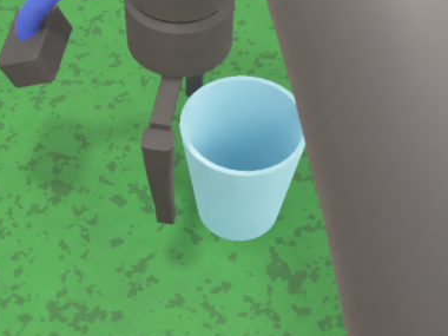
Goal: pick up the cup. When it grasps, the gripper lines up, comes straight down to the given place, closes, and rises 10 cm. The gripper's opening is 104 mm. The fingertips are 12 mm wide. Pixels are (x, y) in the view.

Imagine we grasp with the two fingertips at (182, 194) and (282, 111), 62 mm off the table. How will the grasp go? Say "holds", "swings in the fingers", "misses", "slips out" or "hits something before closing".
holds
